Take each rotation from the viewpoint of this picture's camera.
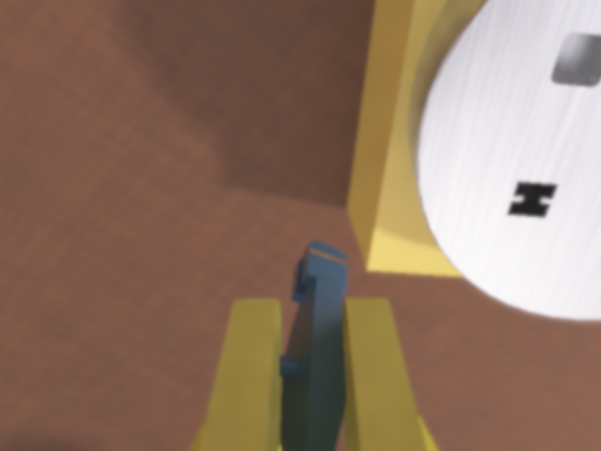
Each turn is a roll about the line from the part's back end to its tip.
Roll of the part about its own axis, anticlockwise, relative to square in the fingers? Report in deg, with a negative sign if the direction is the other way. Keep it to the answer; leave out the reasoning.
-24
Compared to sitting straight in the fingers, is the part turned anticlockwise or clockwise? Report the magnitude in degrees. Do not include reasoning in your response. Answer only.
Clockwise, 24°
